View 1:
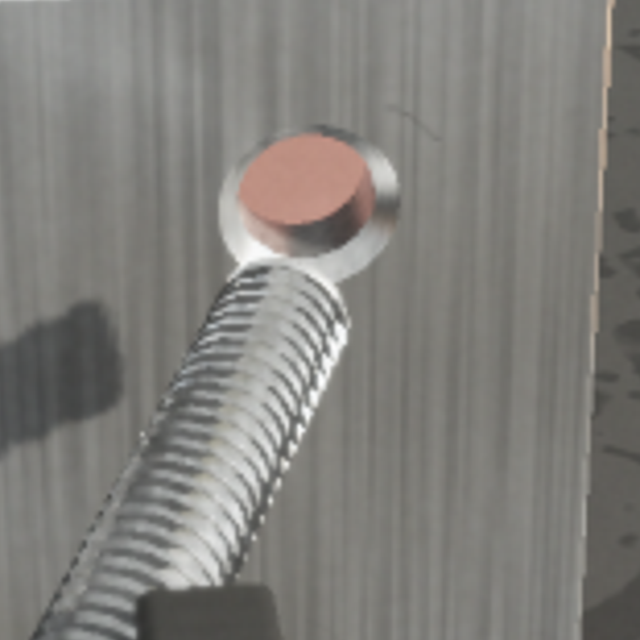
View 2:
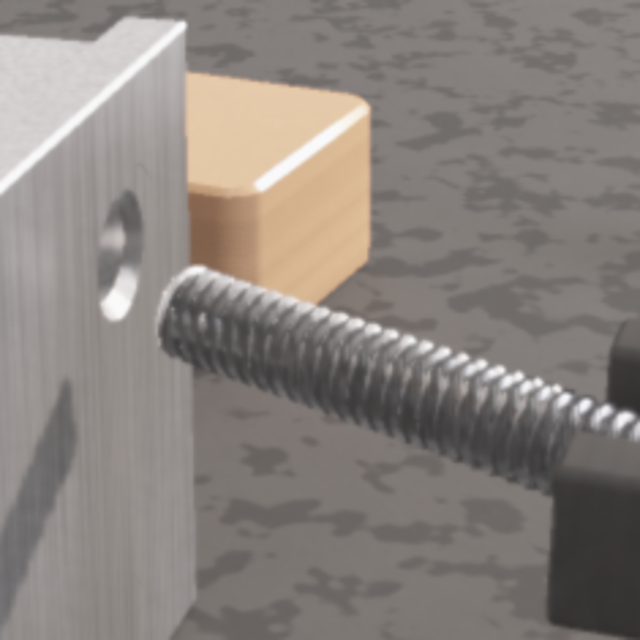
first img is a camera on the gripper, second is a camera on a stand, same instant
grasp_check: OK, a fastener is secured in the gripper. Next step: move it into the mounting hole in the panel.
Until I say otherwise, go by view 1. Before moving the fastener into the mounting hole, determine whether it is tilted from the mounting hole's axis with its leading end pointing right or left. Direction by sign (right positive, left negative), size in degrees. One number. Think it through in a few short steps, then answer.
Leading end at (285, 312)
30 mm back along its center line: (166, 547)
If it were straight, that would be at (341, 547)
The difference has a component of 169.3 px left
At about 15.53 px/mm, that's 169.3 / 15.53 = 10.9 mm
Its back end leans asin(10.9 / 30) = 21° that way, so its leading end points right
Final answer: 21
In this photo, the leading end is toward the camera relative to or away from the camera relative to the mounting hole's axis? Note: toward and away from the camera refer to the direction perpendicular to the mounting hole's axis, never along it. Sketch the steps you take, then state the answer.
View 1: leading end at (285, 312), mounting hole at (309, 207)
View 2: leading end at (184, 311), mounting hole at (120, 254)
Let g be the gap along the axis, d the offset away from view 1's camera, and s the offset to the right in view 1
s ≈ -3.6 mm
In view 1 it looks 6.9 mm out along the axis: 0.49 g + 0.87 d + 0.01 s = 6.9
In view 2 it looks 7.1 mm out along the axis: 0.95 g + 0.19 d + 0.26 s = 7.1
Solving: g = 7.7 mm, d = 3.6 mm
Final answer: away
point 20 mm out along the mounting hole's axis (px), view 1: (345, 345)
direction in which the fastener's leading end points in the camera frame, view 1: [0.33, -0.47, 0.82]
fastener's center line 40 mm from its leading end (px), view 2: (524, 430)
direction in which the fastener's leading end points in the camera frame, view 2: [-0.68, -0.23, 0.70]
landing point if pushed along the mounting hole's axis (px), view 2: (112, 302)
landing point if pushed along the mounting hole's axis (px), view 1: (272, 260)
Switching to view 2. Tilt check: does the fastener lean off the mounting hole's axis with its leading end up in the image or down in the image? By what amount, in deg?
up, 10°
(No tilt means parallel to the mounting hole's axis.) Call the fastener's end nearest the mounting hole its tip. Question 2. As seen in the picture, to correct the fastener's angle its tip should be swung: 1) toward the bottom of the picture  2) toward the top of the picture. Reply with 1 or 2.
1
